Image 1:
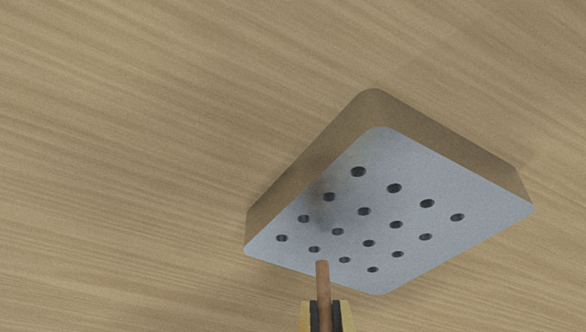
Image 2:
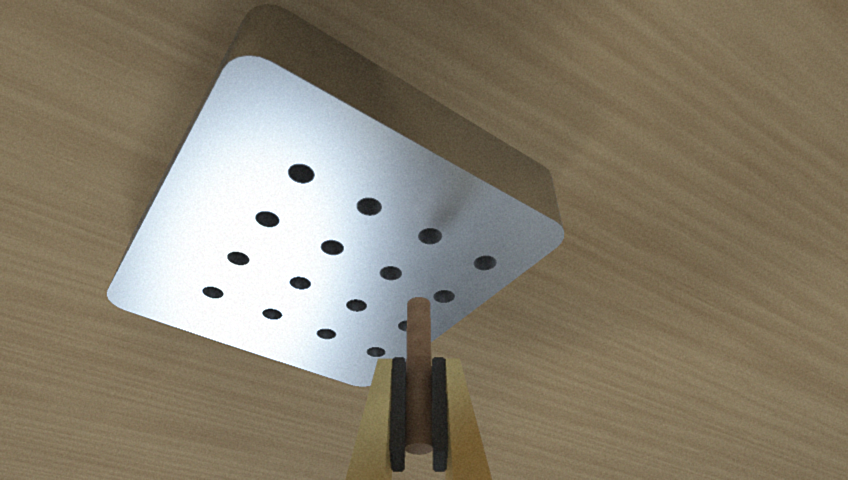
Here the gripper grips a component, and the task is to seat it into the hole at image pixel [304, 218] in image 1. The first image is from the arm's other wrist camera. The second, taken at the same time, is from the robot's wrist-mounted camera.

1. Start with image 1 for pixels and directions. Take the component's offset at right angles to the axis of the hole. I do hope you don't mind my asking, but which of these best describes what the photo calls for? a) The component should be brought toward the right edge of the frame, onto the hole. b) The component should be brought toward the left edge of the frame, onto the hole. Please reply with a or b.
b

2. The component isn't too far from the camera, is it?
Yes, it is.

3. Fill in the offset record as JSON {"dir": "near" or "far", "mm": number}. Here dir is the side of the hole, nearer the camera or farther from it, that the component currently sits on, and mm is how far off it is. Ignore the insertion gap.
{"dir": "far", "mm": 10.3}
